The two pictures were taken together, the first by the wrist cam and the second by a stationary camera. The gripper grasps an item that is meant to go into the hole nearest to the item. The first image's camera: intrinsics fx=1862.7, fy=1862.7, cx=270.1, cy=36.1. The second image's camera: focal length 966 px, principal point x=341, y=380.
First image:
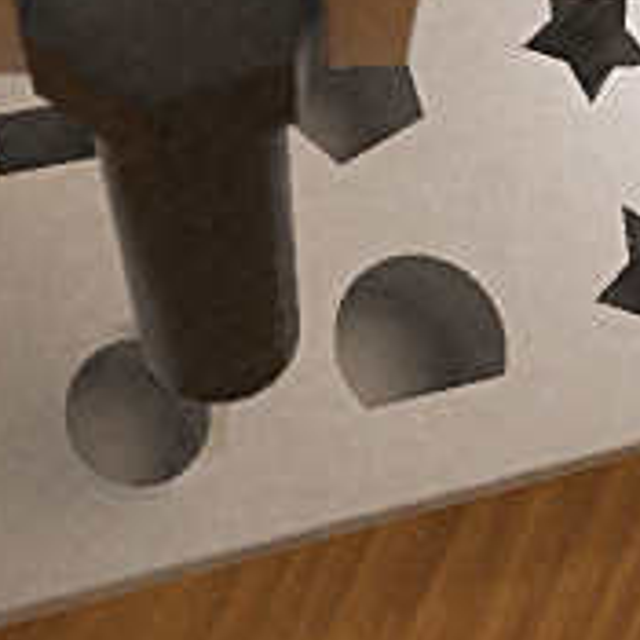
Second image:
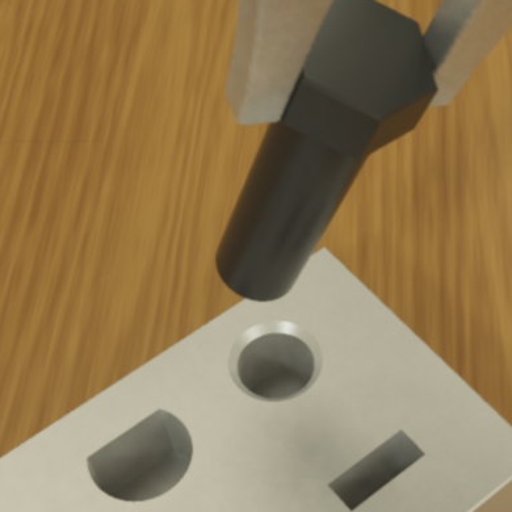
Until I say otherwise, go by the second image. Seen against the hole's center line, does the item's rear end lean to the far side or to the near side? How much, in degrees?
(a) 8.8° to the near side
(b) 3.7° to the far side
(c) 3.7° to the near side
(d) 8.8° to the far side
a
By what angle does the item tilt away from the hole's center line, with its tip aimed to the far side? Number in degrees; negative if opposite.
8.8
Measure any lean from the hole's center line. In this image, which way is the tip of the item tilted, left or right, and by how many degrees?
Left, 18.5 degrees
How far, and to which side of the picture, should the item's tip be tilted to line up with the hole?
18.5° to the right
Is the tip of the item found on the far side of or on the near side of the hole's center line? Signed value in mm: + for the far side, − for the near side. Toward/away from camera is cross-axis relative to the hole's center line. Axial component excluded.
-1.1
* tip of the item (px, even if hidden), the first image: x=220, y=337
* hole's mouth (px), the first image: x=141, y=409
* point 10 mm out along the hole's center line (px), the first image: x=156, y=392
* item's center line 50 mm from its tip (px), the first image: x=180, y=53
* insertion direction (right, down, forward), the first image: [-0.24, 0.37, 0.90]
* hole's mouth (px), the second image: x=275, y=360
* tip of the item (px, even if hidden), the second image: x=254, y=269
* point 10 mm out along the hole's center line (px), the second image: x=271, y=335
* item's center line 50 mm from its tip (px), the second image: x=338, y=98
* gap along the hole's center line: 34.7 mm
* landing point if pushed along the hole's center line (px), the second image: x=268, y=365
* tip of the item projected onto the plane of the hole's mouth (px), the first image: x=157, y=404
